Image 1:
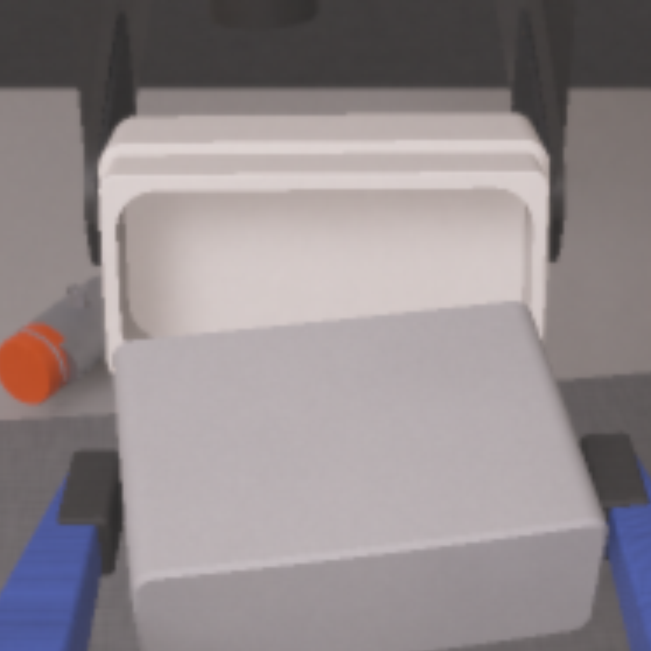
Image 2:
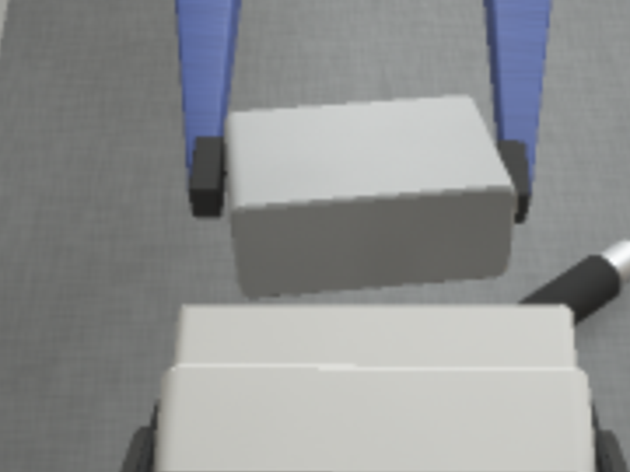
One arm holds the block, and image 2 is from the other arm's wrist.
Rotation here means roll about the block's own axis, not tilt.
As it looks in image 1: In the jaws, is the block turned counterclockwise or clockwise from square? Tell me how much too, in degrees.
Clockwise, 2°

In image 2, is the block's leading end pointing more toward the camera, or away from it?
Toward
